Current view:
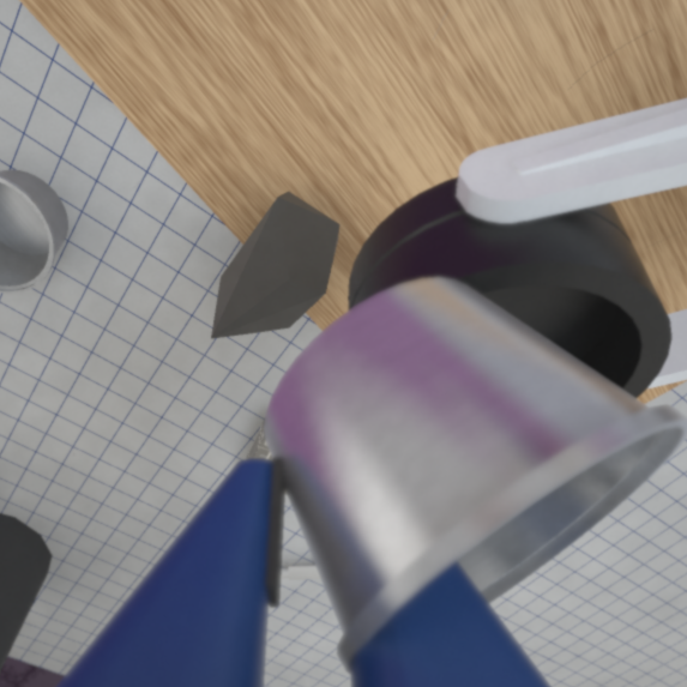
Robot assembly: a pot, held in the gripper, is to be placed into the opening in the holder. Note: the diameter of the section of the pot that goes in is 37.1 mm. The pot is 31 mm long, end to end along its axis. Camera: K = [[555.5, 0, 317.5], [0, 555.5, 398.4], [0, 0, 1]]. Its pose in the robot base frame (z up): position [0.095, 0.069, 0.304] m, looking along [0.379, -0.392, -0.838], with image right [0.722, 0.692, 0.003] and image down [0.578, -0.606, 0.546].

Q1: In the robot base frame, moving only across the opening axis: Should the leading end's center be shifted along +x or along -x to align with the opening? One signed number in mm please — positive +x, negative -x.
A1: +24.1
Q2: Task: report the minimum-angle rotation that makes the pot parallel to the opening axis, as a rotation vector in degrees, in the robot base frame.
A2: [20, -20, -11]
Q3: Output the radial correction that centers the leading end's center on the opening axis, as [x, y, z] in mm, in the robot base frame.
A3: [24.1, 8.3, -3.8]
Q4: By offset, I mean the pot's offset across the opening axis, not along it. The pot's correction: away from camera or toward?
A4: Away from the camera.
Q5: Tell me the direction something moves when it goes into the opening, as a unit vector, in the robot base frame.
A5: [-0.24, 0.27, -0.93]
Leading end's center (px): [377, 382]
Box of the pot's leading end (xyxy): [264, 278, 479, 464]
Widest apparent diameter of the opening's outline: 271 px
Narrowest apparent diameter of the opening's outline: 152 px
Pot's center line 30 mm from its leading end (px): [514, 553]
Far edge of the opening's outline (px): [503, 444]
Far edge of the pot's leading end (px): [389, 435]
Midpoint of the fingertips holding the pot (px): [311, 472]
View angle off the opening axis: 54°
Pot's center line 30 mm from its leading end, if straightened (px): [390, 586]
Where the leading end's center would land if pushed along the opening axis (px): [374, 335]
